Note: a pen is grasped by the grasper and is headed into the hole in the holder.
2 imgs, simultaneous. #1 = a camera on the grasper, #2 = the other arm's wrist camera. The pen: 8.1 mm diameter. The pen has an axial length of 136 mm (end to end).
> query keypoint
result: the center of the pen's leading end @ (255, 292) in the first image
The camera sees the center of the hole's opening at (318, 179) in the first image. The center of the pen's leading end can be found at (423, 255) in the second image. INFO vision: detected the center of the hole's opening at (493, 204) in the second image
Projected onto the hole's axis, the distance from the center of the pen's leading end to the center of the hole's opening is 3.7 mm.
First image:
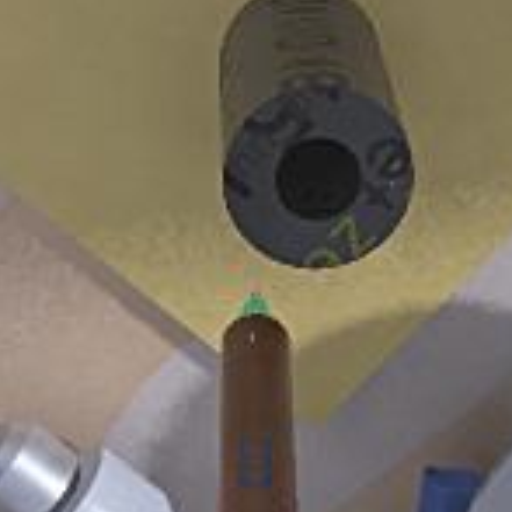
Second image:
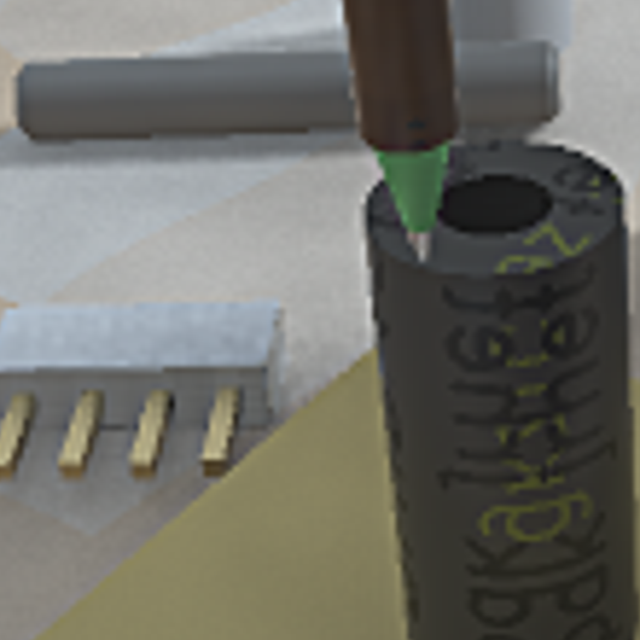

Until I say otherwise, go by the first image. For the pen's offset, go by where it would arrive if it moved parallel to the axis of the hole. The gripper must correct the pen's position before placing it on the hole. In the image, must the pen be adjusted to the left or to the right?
To the right
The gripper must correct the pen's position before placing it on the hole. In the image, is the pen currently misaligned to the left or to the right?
To the left
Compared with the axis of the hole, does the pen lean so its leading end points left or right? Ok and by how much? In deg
Right, 2°
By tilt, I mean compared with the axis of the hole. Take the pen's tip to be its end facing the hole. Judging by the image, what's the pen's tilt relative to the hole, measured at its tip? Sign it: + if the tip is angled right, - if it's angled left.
2°
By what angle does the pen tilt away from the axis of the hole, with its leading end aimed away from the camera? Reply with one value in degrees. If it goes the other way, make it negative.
-5
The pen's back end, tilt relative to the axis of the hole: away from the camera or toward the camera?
Away
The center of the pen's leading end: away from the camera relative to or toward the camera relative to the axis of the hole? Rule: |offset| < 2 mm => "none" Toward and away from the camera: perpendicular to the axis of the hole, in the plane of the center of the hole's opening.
Away
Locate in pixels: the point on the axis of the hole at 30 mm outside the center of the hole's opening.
(334, 277)
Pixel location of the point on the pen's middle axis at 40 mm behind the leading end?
(257, 475)
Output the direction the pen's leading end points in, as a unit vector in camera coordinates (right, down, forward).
[0.03, -0.60, 0.80]
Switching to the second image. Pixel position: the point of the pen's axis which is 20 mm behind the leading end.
(400, 44)
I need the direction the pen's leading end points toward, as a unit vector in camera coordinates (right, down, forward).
[0.08, 0.76, 0.64]
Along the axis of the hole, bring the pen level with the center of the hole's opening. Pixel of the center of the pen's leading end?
(427, 293)
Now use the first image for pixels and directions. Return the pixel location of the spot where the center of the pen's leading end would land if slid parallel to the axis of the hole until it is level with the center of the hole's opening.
(254, 280)
